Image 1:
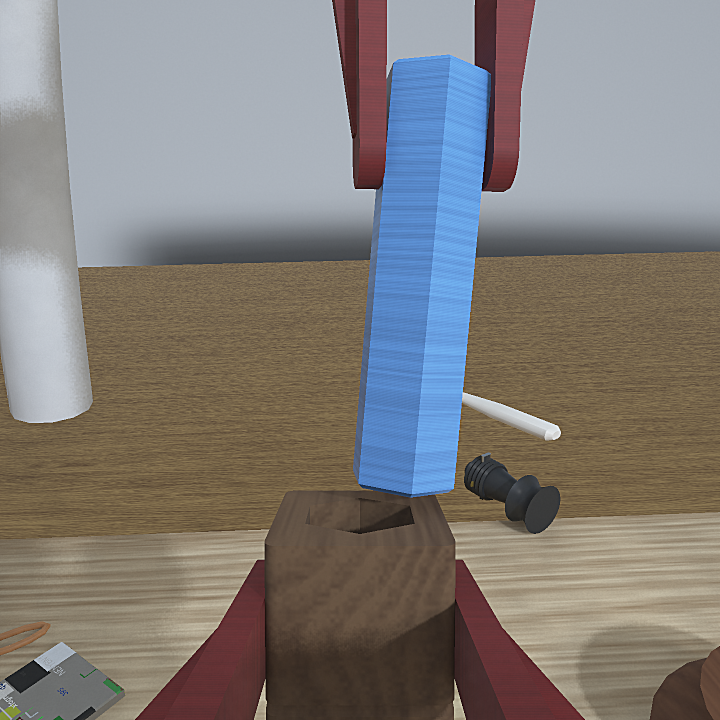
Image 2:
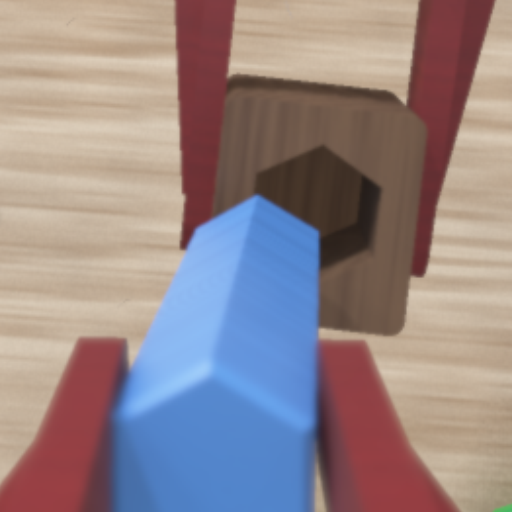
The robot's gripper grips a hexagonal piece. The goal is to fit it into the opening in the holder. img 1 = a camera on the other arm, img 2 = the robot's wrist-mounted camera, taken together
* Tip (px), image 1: (401, 483)
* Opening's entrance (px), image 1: (360, 514)
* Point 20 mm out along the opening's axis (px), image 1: (360, 389)
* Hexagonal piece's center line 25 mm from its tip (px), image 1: (414, 336)
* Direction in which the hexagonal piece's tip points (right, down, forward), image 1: [-0.08, 0.99, 0.06]
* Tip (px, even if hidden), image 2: (257, 263)
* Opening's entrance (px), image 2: (314, 216)
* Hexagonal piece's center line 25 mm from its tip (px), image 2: (245, 319)
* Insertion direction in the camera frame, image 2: [0.03, -0.03, 1.00]
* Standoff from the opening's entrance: 3.4 mm
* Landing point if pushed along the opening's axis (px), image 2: (257, 257)
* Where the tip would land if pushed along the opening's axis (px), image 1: (401, 503)
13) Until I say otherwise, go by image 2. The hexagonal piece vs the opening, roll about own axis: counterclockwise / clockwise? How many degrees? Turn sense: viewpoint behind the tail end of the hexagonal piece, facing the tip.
Counterclockwise, 6.3°
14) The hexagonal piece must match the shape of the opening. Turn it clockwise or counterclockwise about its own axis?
Clockwise
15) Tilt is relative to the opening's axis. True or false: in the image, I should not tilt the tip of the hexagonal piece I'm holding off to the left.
False
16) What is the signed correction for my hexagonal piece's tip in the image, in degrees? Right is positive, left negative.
-4.6°
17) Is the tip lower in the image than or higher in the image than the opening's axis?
Lower
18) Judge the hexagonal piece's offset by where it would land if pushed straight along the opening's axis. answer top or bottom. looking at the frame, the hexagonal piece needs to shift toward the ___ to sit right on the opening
top
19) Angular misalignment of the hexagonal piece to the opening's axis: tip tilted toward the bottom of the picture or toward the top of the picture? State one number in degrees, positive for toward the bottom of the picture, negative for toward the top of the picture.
+1.0
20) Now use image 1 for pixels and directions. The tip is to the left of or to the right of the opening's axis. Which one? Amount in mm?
Right, 6.8 mm
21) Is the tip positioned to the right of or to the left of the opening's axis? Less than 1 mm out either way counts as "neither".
Right
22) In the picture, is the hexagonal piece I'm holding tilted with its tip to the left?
Yes
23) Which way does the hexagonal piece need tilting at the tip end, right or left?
Right
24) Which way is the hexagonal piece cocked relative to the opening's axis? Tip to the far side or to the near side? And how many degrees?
Far side, 0.4°
